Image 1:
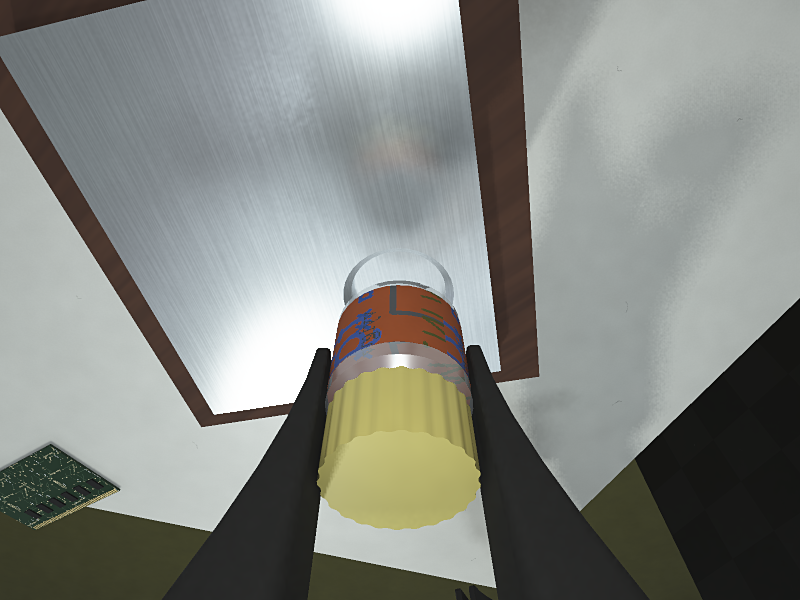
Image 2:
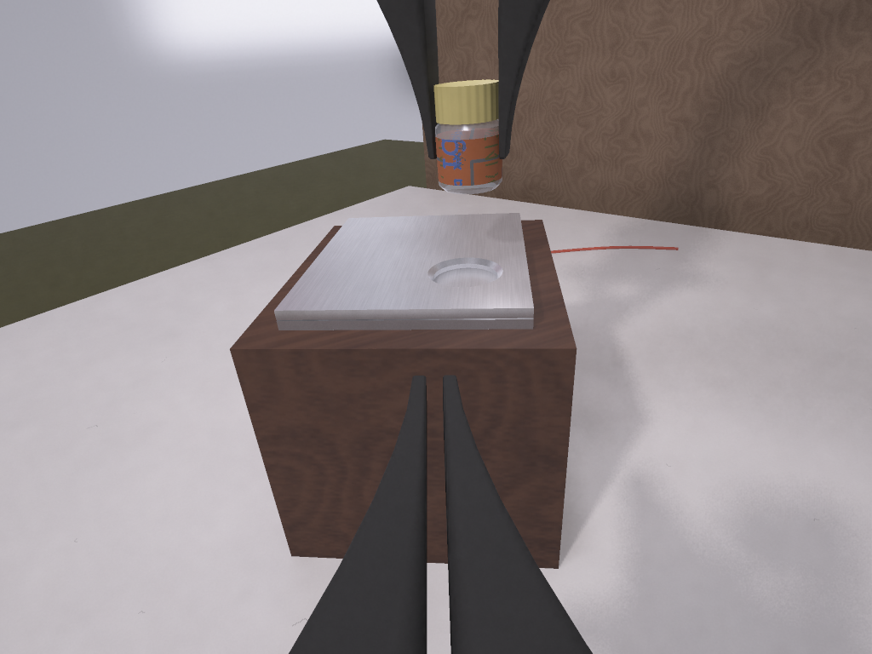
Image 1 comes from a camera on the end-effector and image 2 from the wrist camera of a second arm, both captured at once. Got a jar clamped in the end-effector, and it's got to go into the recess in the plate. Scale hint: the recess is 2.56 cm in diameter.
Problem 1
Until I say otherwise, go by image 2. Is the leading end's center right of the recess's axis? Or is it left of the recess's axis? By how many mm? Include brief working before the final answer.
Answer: Leading end at (470, 187), recess at (465, 271)
Gap along the axis ≈ 29.8 mm
Pushed straight in, it lands at (472, 259)
Its miss has a component of 8.0 px right
Scale that way ≈ 2.47 px/mm
Offset = 8.0 / 2.47 = 3.2 mm
Answer: Right, 3.2 mm
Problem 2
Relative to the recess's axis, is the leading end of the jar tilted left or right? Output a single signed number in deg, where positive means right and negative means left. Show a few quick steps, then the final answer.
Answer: Leading end at (470, 187)
30 mm back along its center line: (467, 103)
If it were straight, that would be at (468, 103)
The difference has a component of 0.9 px left
At about 2.79 px/mm, that's 0.9 / 2.79 = 0.3 mm
Its rear end leans asin(0.3 / 30) = 1° that way, so its leading end points right
Answer: 1
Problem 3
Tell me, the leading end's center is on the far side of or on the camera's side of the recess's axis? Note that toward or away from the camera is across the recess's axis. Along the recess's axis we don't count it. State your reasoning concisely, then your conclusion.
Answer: Image 2: leading end at (470, 187), recess at (465, 271)
Image 1: leading end at (399, 325), recess at (398, 297)
Let g be the gap along the axis, d the offset away from image 2's camera, and s the offset to the right in image 2
s ≈ 3.2 mm
In image 2 it looks 32.4 mm out along the axis: 0.92 g + 0.39 d = 32.4
In image 1 it looks 5.8 mm out along the axis: 0.56 g - 0.8 d - 0.2 s = 5.8
Solving: g = 29.8 mm, d = 12.8 mm
Answer: Far side
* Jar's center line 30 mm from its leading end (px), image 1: (399, 446)
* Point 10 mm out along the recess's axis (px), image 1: (398, 319)
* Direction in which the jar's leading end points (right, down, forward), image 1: [0.00, -0.57, 0.82]
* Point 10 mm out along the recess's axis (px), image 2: (464, 247)
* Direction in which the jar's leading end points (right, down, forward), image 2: [0.07, 0.87, 0.49]
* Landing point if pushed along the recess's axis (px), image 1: (398, 254)
